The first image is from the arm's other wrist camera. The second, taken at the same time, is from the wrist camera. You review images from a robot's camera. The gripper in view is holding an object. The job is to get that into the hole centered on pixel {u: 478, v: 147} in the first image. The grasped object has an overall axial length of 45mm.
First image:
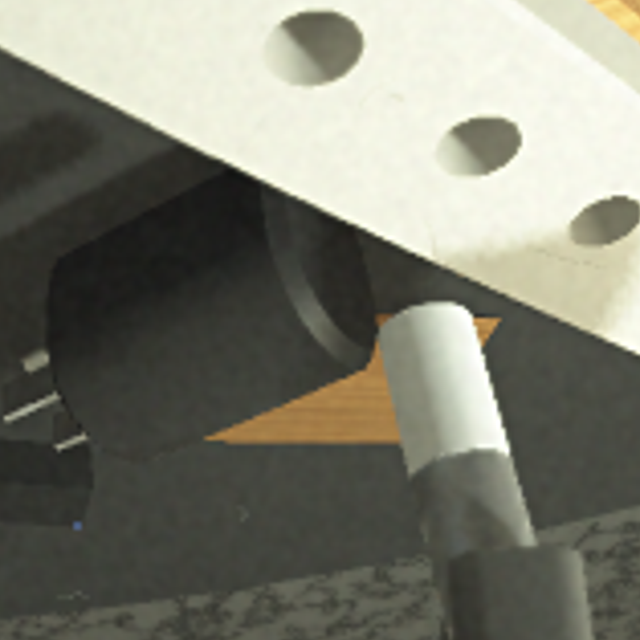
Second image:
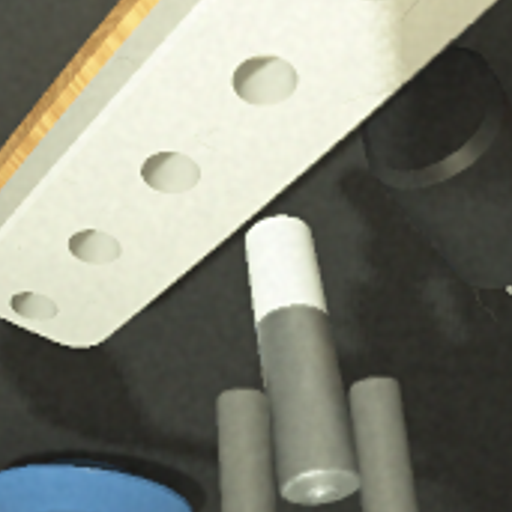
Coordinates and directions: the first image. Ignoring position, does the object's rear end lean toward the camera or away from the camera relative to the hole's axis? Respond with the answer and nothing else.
away

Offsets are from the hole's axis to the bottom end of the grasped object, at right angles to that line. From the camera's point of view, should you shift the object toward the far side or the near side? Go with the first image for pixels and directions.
The far side

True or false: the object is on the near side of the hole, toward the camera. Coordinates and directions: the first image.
True

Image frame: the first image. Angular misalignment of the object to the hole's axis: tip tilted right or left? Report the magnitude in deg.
right, 1°

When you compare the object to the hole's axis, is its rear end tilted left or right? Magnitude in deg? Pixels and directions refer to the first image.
left, 1°

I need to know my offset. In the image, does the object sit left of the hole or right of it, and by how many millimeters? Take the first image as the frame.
Left of it, 12.0 mm

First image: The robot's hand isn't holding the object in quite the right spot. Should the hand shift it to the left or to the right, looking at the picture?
It should shift it to the right.

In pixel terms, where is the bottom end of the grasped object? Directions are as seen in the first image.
[424, 326]

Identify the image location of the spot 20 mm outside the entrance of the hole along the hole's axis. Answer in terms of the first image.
[520, 273]

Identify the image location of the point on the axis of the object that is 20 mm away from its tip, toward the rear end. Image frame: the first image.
[467, 492]

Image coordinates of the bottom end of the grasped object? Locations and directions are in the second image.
[278, 236]

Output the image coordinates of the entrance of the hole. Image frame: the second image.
[265, 81]

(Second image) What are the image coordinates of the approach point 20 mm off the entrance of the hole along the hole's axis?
[270, 160]

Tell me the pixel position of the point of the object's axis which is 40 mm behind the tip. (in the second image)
[316, 462]

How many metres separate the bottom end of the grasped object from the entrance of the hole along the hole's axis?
0.0249 m

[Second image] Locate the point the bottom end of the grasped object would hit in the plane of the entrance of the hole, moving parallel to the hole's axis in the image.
[270, 134]

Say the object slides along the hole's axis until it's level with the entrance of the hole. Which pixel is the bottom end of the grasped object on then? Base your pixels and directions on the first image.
[382, 160]

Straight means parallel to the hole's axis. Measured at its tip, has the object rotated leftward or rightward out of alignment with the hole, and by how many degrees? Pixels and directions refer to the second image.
Leftward, 4°

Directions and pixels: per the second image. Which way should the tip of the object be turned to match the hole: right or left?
Right
